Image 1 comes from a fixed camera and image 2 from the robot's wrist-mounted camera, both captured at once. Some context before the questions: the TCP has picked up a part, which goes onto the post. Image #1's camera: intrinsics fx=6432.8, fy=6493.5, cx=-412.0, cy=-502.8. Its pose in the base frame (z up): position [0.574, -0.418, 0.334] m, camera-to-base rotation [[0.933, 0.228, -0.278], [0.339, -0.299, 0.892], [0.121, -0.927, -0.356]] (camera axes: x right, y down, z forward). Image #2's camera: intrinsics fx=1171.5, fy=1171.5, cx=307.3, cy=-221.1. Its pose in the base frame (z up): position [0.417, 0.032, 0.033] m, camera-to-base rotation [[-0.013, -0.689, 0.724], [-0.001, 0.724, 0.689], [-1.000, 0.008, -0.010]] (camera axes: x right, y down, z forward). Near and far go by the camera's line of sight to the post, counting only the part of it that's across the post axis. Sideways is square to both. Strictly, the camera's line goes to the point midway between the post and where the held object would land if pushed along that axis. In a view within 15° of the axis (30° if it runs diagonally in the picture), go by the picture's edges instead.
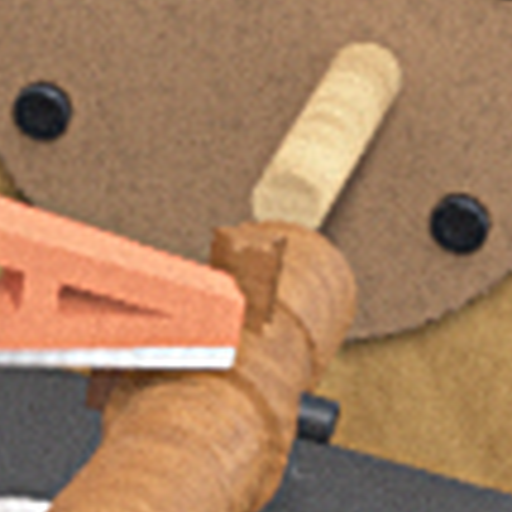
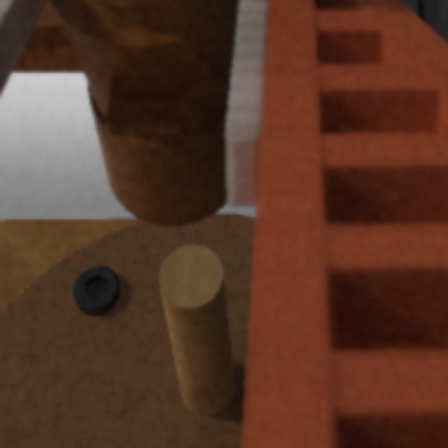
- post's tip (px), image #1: [287, 205]
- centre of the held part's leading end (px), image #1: [283, 289]
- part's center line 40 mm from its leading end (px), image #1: [178, 466]
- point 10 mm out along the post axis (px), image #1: [263, 245]
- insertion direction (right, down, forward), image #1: [0.34, -0.30, 0.89]
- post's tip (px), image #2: [190, 275]
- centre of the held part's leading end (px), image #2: [177, 159]
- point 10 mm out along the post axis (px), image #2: [184, 236]
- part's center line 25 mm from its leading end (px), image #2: [157, 23]
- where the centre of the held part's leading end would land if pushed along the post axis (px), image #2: [189, 240]
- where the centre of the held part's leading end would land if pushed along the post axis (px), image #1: [328, 213]

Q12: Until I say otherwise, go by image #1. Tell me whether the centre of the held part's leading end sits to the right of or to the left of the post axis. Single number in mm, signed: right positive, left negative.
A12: 3.9

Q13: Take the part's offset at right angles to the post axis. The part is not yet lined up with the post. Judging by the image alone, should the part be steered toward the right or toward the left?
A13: Toward the left

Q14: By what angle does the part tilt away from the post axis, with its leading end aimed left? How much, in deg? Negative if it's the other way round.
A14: 0
